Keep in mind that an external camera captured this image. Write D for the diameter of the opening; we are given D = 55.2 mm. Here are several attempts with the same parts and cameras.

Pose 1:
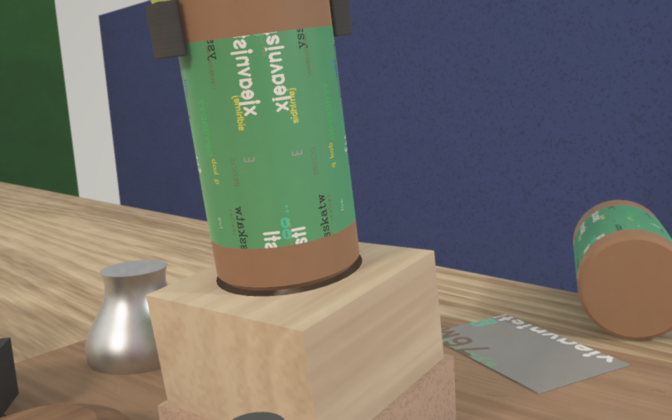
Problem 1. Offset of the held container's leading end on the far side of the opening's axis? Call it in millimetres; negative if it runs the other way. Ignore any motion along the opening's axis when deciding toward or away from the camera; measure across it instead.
0

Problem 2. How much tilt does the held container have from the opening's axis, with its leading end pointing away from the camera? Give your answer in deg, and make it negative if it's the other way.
0

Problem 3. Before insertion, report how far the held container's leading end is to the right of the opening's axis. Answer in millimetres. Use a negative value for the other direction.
0
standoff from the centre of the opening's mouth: 1 mm

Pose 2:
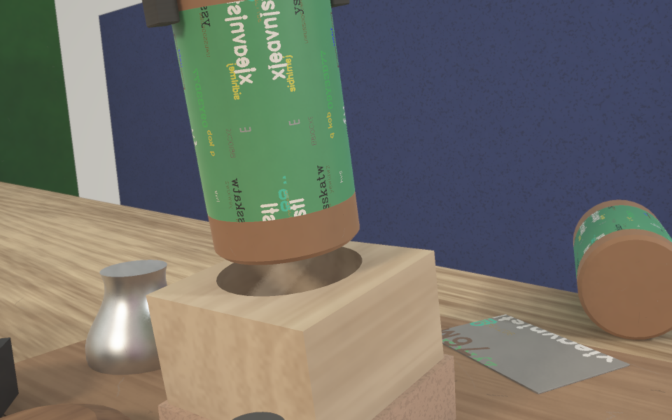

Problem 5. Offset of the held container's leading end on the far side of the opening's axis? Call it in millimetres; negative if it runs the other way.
-3

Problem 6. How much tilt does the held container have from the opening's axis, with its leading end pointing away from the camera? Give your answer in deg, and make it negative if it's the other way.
0

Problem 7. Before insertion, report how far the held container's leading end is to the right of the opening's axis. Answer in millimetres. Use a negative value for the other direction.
+1
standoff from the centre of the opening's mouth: 11 mm

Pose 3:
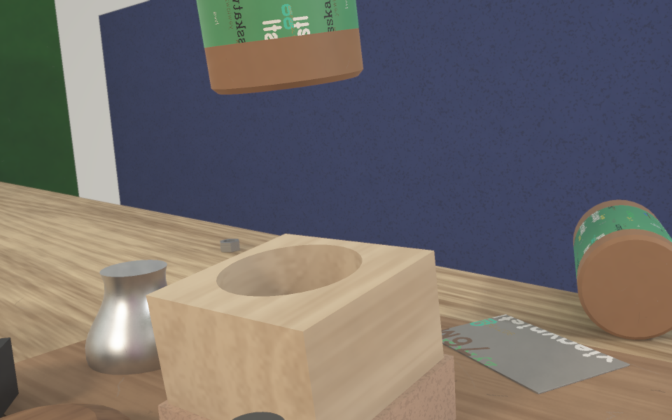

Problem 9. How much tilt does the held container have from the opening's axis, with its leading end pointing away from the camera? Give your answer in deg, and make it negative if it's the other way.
0

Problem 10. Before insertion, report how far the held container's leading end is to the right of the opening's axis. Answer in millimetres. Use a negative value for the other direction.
+9
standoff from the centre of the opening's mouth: 68 mm

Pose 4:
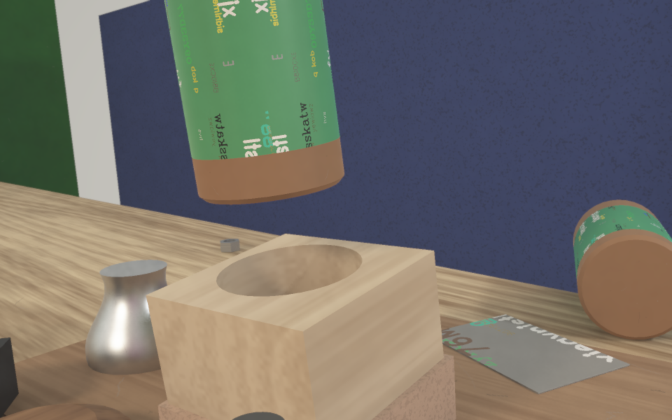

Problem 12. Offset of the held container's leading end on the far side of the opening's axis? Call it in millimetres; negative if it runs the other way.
+2

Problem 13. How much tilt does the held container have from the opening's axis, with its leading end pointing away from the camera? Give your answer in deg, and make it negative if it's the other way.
-2

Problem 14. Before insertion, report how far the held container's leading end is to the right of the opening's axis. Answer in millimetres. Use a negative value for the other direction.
-2
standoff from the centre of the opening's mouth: 31 mm

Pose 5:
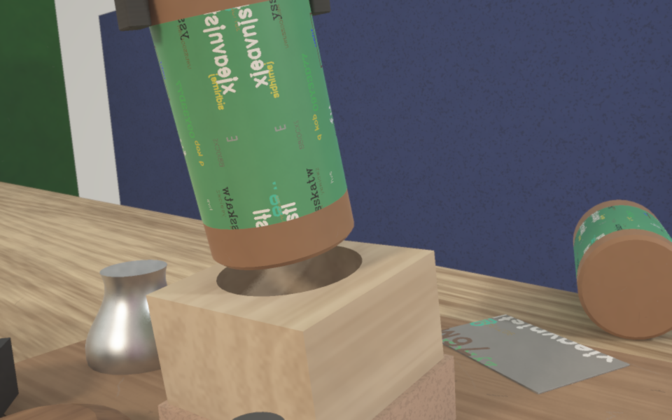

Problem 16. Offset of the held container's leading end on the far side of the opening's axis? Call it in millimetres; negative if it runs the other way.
-1

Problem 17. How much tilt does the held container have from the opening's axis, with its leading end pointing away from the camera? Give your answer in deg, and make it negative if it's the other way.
+2

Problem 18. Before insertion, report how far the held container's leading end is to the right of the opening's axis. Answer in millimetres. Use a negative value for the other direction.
-1
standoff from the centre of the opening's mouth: 11 mm

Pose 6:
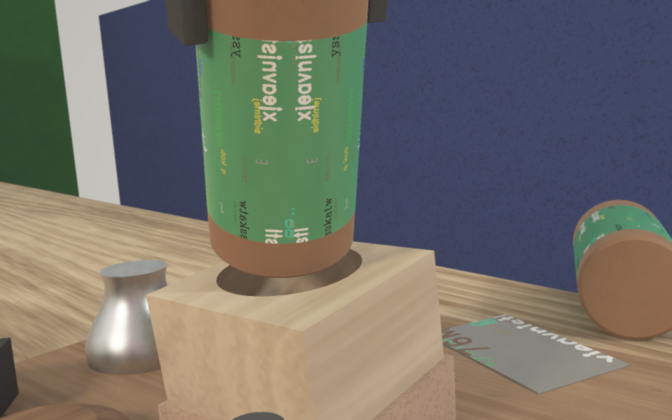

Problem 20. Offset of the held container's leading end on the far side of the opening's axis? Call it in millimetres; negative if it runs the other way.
+3

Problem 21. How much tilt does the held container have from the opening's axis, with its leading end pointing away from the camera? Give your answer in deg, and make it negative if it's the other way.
+18

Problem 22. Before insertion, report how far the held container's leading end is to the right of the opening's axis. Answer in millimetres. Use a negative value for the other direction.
-1
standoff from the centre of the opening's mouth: 11 mm

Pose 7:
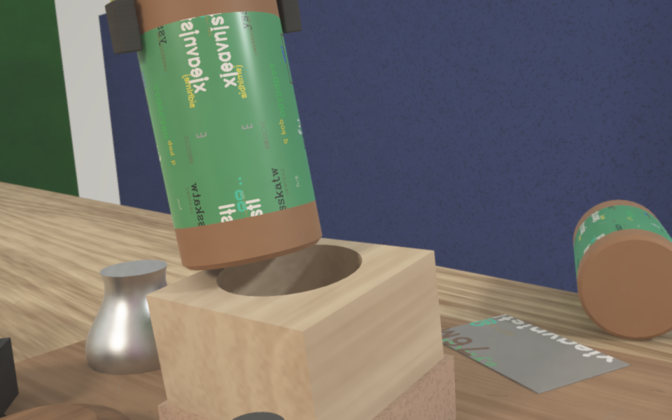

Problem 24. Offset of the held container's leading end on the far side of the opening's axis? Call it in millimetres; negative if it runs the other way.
+5

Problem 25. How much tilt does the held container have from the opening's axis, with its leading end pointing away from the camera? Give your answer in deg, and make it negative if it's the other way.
-10

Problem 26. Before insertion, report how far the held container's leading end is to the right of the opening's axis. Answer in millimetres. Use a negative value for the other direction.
-12
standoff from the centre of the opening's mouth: 6 mm

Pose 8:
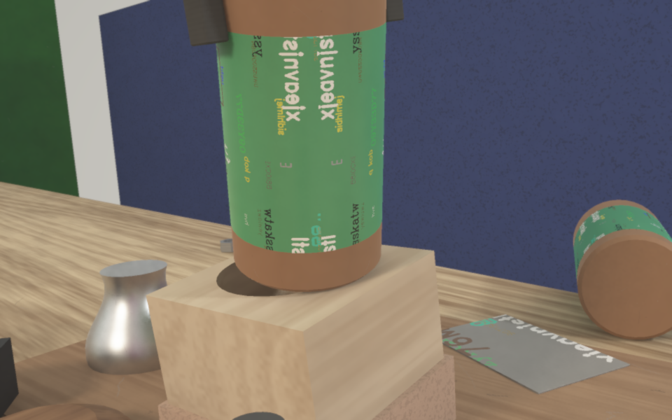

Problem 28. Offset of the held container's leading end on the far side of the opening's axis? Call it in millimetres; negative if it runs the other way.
-6

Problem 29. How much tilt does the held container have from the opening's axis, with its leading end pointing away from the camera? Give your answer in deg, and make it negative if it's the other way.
+11

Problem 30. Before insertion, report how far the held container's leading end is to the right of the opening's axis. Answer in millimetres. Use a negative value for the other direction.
+7
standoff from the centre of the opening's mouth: 5 mm
